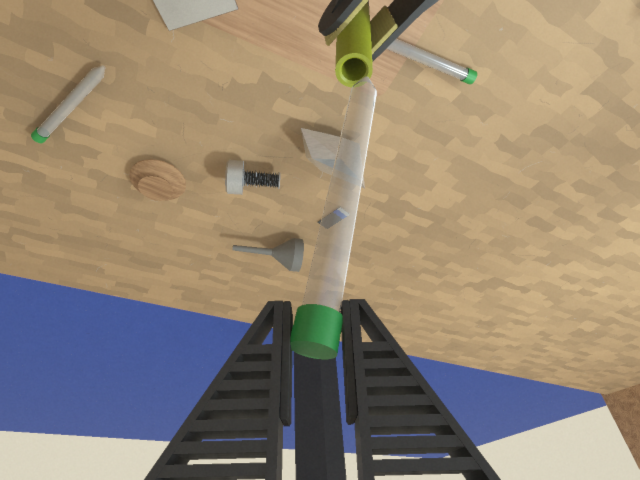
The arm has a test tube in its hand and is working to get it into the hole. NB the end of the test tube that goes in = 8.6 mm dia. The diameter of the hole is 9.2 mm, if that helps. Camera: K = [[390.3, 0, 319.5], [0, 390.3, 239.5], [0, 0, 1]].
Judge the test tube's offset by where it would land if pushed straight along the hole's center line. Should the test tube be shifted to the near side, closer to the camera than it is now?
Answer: No
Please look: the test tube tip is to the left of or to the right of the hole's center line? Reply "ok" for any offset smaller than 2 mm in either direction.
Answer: right
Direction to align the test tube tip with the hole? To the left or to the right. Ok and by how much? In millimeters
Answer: left, 4 mm
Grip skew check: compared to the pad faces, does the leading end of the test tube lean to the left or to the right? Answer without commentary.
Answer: right
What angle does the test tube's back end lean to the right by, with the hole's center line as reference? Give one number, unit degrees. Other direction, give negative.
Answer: -8
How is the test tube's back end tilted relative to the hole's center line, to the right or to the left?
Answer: left
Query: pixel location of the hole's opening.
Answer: (353,70)
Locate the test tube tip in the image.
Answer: (366,79)
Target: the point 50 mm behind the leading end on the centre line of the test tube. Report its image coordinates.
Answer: (345,187)
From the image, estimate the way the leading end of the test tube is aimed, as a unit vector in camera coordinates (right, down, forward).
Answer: [0.18, -0.81, 0.55]
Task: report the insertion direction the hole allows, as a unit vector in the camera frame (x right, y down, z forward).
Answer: [0.04, -0.83, 0.56]
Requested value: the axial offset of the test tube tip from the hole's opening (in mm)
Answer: 12 mm
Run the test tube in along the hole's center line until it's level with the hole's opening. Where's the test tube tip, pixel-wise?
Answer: (365,59)
